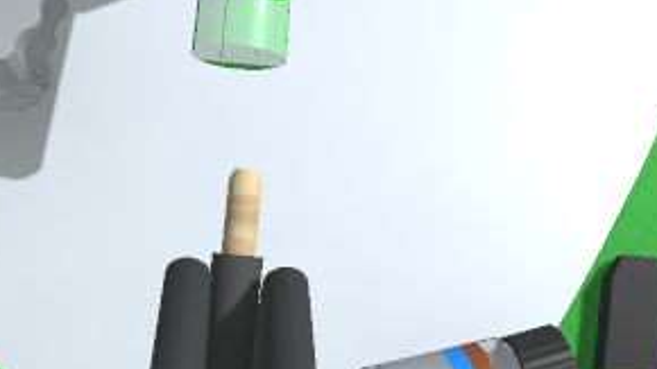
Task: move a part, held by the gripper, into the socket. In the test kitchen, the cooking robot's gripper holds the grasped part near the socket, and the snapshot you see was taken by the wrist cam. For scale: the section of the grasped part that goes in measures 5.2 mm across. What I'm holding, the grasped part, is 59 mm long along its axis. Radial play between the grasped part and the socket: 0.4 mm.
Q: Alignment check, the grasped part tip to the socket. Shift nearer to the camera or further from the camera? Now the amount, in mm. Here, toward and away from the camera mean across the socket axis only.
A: 3.2 mm further
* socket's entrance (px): (238, 57)
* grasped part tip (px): (246, 170)
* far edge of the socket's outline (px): (238, 62)
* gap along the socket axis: 19.0 mm
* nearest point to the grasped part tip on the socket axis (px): (227, 170)
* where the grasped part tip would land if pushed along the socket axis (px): (257, 54)
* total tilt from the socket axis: 0°
